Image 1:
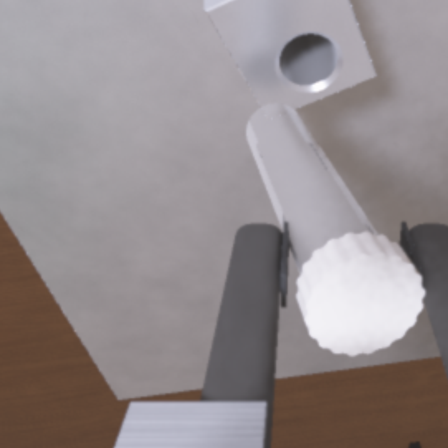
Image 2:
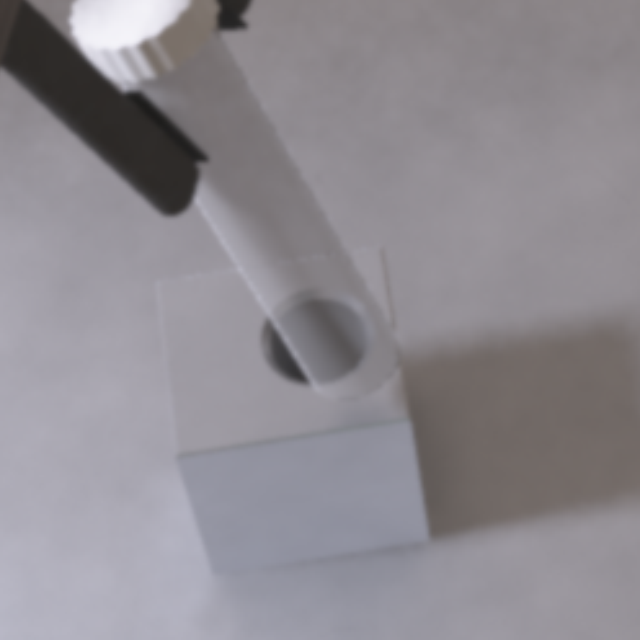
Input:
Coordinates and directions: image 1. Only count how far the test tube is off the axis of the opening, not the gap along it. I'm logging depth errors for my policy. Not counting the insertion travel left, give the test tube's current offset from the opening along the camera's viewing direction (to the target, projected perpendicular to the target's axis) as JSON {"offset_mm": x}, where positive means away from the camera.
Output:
{"offset_mm": 14}
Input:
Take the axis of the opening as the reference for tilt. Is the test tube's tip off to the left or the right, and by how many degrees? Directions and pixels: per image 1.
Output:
The left, 8°
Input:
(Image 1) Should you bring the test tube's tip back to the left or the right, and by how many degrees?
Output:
The right, 8°
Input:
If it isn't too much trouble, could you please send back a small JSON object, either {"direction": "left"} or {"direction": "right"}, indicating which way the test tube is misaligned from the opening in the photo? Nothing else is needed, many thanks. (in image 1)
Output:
{"direction": "left"}
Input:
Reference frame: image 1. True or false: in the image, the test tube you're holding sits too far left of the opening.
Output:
True
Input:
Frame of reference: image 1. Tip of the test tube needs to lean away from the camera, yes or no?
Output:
No
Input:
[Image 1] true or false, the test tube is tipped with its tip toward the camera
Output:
false
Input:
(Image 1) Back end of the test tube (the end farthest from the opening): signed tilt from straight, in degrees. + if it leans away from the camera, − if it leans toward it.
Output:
-18°
